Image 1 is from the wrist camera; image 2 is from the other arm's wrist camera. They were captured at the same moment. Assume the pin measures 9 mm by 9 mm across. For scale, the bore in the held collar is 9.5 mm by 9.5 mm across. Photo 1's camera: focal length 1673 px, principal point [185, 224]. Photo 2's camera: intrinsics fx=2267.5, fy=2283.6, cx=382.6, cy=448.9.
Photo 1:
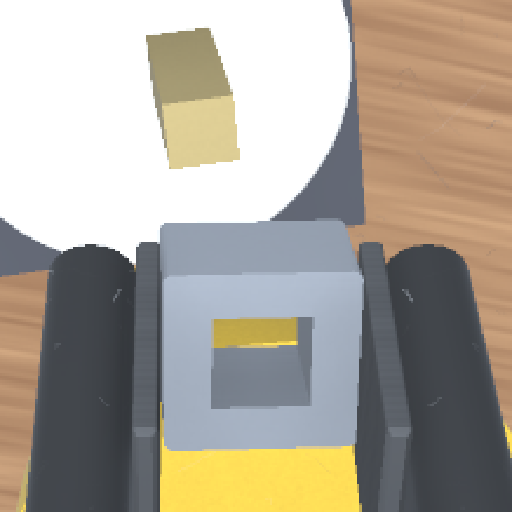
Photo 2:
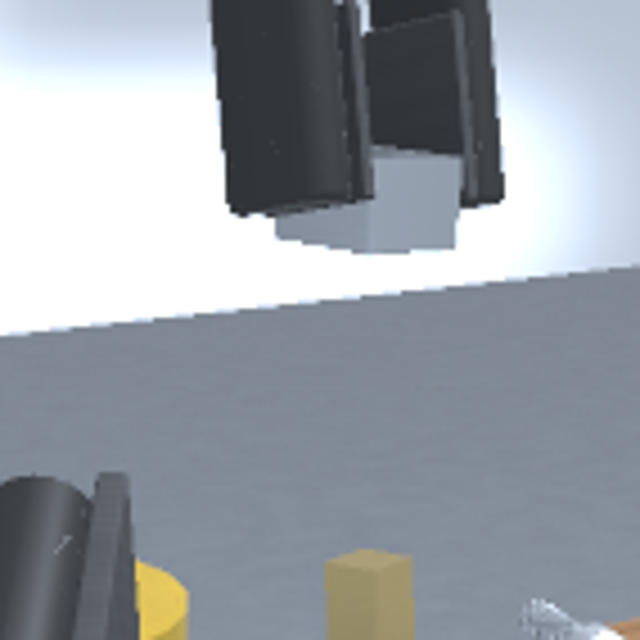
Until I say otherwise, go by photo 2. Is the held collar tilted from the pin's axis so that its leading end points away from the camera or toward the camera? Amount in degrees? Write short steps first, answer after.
If it were straight, the held collar would be seen about 83° from end-on
It's seen about 83° from end-on
Its back end leans 83 - 83 = 0°
Answer: 0°
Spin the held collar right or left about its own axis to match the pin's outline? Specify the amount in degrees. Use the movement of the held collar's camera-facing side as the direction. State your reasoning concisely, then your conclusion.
Across its leading end, its midline runs from [316, 235] to [414, 253]
Matched to the pin, that would run from [311, 236] to [419, 252]
So it's rolled about 6° left
Answer: right, 6°
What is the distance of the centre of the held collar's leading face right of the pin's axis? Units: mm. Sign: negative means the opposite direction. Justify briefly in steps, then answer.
Leading end at [364, 244], pin at [369, 559]
Gap along the axis ≈ 44.9 mm
Pushed straight on, it lands at [370, 559]
Its miss has a component of 1.0 px right
Scale that way ≈ 6.99 px/mm
Offset = 1.0 / 6.99 = 0.1 mm
Answer: 0.1
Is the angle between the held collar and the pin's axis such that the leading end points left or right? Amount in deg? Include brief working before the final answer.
Leading end at [364, 244]
10 mm back along its center line: [369, 171]
If it were straight, that would be at [363, 171]
The difference has a component of 5.9 px right
At about 7.25 px/mm, that's 5.9 / 7.25 = 0.8 mm
Its back end leans asin(0.8 / 10) = 5° that way, so its leading end points left
Answer: left, 5°
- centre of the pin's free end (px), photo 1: [201, 132]
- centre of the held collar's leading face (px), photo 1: [251, 304]
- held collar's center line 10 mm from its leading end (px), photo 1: [259, 350]
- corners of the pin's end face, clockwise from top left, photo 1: [162, 105], [233, 95], [240, 160], [170, 170]
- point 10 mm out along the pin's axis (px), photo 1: [210, 165]
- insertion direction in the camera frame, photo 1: [-0.10, -0.44, 0.89]
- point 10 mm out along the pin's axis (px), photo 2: [367, 491]
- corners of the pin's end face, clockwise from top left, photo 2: [325, 562], [362, 548], [412, 557], [375, 571]
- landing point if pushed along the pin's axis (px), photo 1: [201, 131]
